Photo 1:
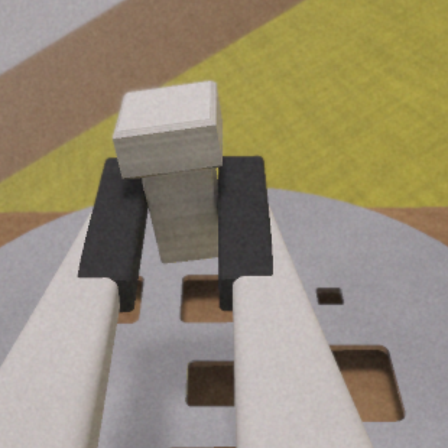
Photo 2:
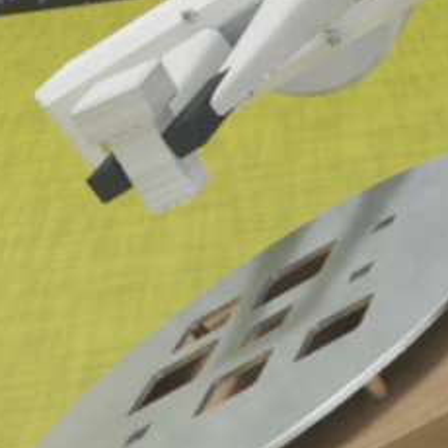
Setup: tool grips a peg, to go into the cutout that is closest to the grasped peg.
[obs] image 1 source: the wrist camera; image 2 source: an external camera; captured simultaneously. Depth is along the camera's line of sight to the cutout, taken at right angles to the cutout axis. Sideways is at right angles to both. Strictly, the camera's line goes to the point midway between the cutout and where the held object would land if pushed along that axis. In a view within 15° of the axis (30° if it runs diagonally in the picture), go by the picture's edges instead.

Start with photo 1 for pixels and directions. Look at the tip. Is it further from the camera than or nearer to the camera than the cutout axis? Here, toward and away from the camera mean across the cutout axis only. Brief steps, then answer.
Photo 1: tip at [194, 242], cutout at [217, 382]
Photo 2: tip at [181, 195], cutout at [265, 325]
Let g be the gap along the axis, d the offset away from photo 1's camera, and s the offset to the right in photo 1
s ≈ -4.2 mm
In photo 1 it looks 29.1 mm out along the axis: 0.68 g + 0.73 d + 0.01 s = 29.1
In photo 2 it looks 38.9 mm out along the axis: 0.97 g - 0.22 d + 0.11 s = 38.9
Solving: g = 41.0 mm, d = 1.8 mm
So: further
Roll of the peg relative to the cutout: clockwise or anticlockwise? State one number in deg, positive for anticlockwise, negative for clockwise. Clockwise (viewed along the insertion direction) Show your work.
Across its tip, its midline runs from [162, 246] to [225, 238]
Matched to the cutout, that would run from [162, 246] to [225, 238]
So it's rolled about 0°
So: 0
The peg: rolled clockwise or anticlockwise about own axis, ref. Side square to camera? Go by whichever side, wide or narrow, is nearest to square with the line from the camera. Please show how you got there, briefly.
Across its tip, its midline runs from [162, 246] to [225, 238]
Square to the camera, that would run from [162, 248] to [225, 235]
So it's rolled about 8° clockwise
So: clockwise
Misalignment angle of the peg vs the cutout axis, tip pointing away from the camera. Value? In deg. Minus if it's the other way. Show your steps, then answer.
If it were straight, the peg would be seen about 54° from end-on
It's seen about 56° from end-on
Its rear end leans 56 - 54 = 2° further from the camera, so its tip points nearer to the camera
So: -2
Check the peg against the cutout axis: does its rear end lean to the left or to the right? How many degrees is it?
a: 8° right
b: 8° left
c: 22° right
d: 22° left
b
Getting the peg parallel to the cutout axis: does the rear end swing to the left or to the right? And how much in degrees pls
8° right
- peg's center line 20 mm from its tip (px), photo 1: [177, 161]
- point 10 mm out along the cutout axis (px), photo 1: [216, 352]
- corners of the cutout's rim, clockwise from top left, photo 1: [188, 360], [246, 360], [248, 405], [186, 406]
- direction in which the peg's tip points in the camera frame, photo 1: [0.15, 0.86, 0.49]
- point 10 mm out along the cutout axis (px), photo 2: [242, 295]
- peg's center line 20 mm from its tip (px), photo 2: [140, 127]
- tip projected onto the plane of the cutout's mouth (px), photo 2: [277, 320]
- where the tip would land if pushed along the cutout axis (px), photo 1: [199, 378]
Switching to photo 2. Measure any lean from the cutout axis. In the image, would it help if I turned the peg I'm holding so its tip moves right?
Yes
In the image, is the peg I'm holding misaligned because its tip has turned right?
No
